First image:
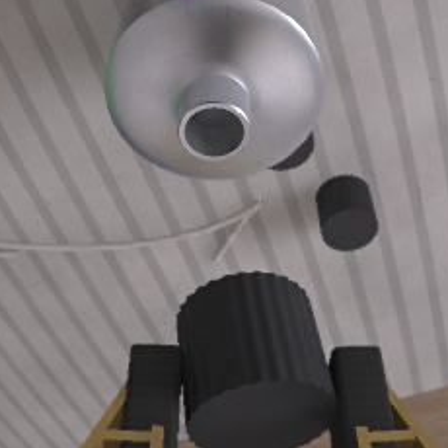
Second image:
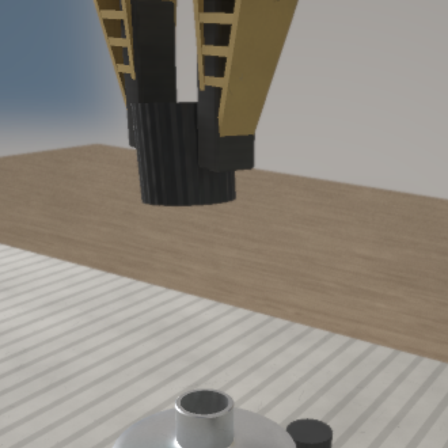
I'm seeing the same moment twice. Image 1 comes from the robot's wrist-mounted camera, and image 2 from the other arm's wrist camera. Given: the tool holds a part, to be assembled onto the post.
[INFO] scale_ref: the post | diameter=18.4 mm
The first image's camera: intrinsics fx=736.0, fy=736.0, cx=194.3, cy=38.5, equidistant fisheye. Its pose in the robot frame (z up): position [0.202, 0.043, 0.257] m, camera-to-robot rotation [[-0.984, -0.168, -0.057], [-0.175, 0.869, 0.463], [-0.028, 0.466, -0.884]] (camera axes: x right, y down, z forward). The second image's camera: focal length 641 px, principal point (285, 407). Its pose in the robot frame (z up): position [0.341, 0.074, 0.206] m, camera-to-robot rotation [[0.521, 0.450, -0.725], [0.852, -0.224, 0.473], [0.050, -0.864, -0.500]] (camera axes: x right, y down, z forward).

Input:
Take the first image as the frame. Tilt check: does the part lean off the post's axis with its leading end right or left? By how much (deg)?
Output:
Left, 6.5 deg
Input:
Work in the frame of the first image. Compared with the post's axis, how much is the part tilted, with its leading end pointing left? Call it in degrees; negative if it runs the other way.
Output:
6.5
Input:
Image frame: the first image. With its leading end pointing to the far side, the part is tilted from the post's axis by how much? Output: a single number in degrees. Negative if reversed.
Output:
-0.8
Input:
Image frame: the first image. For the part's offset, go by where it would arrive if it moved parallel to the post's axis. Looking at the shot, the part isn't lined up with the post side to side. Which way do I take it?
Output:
Left
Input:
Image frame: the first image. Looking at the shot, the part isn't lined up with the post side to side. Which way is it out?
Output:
Right
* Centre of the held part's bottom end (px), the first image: (243, 317)
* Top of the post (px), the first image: (214, 132)
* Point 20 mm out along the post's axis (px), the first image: (213, 182)
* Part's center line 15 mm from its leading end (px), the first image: (255, 381)
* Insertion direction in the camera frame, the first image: [0.03, -0.47, 0.88]
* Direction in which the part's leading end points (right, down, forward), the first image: [-0.09, -0.47, 0.88]
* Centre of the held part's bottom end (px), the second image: (189, 200)
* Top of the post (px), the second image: (204, 402)
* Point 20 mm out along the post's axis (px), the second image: (203, 343)
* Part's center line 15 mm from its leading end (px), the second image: (184, 139)
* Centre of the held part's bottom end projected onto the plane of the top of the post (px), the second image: (194, 394)
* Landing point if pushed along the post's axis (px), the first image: (237, 133)
